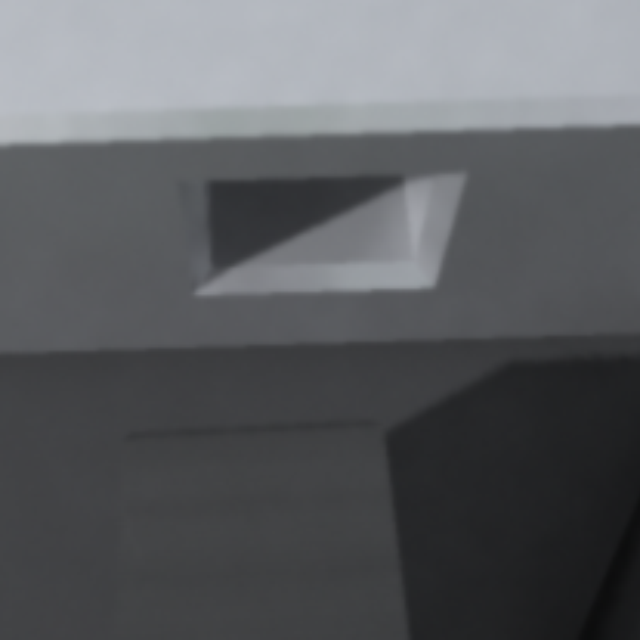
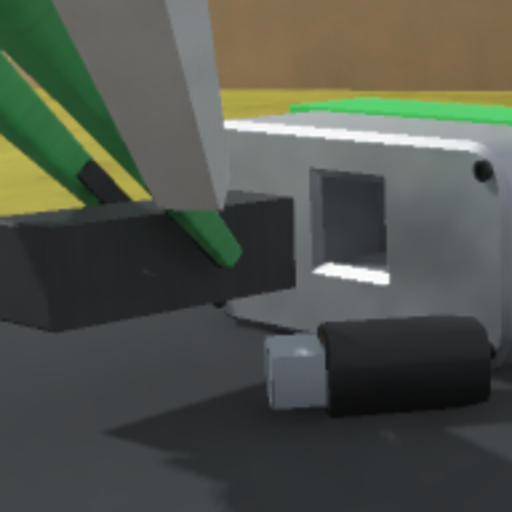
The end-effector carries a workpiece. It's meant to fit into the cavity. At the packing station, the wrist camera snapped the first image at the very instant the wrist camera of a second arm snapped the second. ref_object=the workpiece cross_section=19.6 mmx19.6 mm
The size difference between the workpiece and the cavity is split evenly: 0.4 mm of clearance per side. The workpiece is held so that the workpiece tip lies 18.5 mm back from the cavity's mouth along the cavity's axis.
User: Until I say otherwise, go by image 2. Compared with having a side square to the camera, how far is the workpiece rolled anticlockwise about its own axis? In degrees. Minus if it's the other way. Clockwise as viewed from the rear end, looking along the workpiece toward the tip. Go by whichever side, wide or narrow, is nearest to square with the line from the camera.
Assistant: -11
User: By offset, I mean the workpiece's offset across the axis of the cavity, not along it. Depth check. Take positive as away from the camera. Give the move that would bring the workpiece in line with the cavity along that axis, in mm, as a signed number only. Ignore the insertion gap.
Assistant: -6
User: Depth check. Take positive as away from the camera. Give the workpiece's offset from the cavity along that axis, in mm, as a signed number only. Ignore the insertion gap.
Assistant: +6
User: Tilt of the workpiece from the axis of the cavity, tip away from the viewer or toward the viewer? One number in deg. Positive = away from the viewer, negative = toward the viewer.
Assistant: 1
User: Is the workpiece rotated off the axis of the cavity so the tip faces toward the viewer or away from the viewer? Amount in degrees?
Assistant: 1° away
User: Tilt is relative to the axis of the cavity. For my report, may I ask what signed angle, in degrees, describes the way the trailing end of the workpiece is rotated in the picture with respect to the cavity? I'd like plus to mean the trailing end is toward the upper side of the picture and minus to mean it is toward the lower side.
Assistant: +2°
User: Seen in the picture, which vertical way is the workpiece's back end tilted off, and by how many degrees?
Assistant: Up, 2°
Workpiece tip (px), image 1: (253, 462)
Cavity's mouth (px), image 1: (317, 239)
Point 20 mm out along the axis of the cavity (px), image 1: (334, 477)
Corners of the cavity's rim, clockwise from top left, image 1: (202, 191), (440, 184), (416, 280), (211, 286)
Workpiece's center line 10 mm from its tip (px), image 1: (260, 605)
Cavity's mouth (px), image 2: (347, 225)
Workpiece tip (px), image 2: (266, 237)
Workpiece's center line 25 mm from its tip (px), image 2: (175, 251)
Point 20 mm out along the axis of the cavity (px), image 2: (280, 238)
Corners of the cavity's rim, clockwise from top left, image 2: (314, 176), (378, 184), (381, 274), (318, 264)
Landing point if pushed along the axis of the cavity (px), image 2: (327, 226)
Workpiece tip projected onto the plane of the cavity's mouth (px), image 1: (247, 245)
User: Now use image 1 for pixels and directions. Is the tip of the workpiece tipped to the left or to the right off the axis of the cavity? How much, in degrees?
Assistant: 1° left
